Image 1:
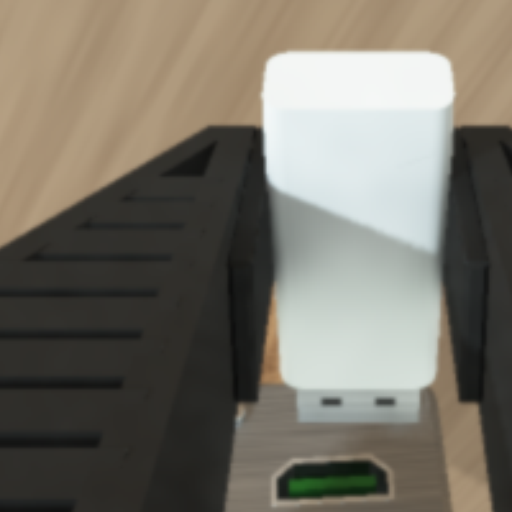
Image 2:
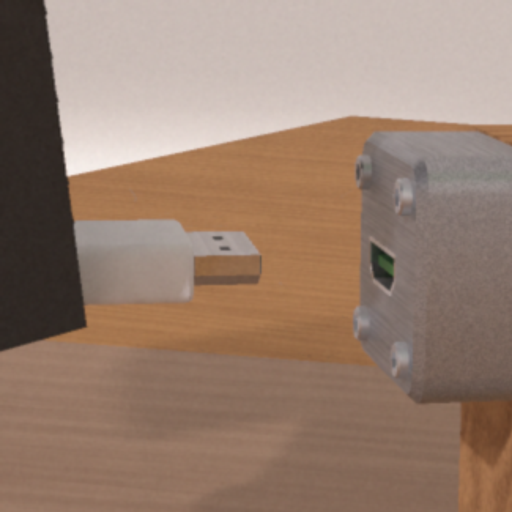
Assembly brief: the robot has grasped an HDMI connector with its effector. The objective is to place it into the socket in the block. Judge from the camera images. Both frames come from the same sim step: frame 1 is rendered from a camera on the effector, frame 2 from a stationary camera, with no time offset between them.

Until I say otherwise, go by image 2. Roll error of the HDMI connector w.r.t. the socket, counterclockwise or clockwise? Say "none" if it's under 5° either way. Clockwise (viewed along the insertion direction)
none
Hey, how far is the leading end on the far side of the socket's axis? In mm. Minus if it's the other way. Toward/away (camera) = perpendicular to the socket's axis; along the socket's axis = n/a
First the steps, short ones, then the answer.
Image 2: leading end at (253, 259), socket at (382, 267)
Image 1: leading end at (358, 405), socket at (332, 479)
Let g be the gap along the axis, d the offset away from image 2's camera, and s the offset downward in image 2
s ≈ -1.4 mm
In image 2 it looks 17.2 mm out along the axis: 0.98 g + 0.22 d = 17.2
In image 1 it looks 3.3 mm across the axis (right is positive): 0.98 d - 0.19 s = 3.3
Solving: g = 16.9 mm, d = 3.1 mm
Final answer: 3.1
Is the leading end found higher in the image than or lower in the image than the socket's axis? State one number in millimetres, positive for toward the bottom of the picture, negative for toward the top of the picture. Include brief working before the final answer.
Leading end at (253, 259), socket at (382, 267)
Gap along the axis ≈ 16.9 mm
Pushed straight in, it lands at (376, 256)
Its miss has a component of 10.3 px toward the top of the picture
Scale that way ≈ 7.4 px/mm
Offset = 10.3 / 7.4 = 1.4 mm
Final answer: -1.4
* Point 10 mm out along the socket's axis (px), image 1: (331, 434)
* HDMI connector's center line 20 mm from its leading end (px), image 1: (358, 295)
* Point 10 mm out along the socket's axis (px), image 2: (308, 268)
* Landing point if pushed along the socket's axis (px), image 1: (358, 484)
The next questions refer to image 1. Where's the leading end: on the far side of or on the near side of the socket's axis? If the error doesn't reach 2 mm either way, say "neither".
neither
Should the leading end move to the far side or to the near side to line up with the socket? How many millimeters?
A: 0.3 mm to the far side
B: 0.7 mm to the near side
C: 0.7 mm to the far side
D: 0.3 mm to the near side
C
